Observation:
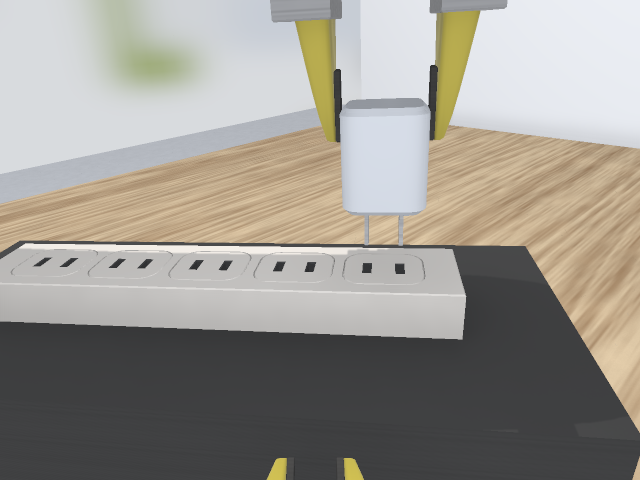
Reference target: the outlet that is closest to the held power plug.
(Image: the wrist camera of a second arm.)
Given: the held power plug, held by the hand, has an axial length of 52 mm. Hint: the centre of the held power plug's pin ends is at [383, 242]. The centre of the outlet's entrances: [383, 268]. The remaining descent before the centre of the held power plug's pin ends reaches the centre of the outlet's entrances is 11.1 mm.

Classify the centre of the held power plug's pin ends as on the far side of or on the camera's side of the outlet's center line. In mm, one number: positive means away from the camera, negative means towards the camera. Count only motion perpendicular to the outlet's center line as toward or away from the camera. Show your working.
Tip at [383, 242], outlet at [383, 268]
Gap along the axis ≈ 11.1 mm
Pushed straight in, it lands at [383, 268]
Its miss has a component of 0.0 px away from the camera
Scale that way ≈ 1.22 px/mm
Offset = 0.0 / 1.22 = 0.0 mm
Final answer: 0.0
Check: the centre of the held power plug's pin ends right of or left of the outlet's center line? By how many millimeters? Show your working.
Tip at [383, 242], outlet at [383, 268]
Gap along the axis ≈ 11.1 mm
Pushed straight in, it lands at [383, 268]
Its miss has a component of 0.0 px left
Scale that way ≈ 2.58 px/mm
Offset = 0.0 / 2.58 = 0.0 mm
Final answer: 0.0 mm
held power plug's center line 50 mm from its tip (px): [384, 109]
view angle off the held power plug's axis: 64°
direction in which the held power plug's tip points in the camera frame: [0.05, 0.91, 0.41]
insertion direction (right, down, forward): [0.05, 0.91, 0.41]
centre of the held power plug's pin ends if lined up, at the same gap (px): [383, 242]
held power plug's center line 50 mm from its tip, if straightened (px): [384, 109]
